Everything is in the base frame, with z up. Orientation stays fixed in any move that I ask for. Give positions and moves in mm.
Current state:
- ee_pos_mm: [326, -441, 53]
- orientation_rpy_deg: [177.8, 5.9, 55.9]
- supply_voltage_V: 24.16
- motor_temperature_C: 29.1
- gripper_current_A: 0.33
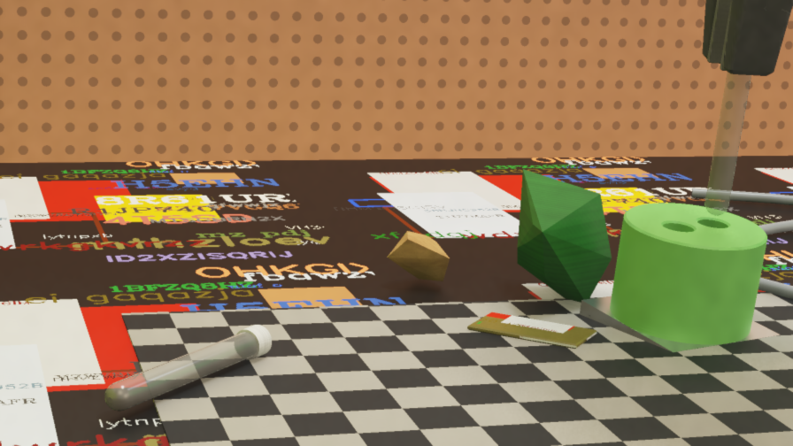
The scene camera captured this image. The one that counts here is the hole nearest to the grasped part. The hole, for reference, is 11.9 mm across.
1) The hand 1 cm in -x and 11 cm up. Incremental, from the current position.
[-10, 0, 110]
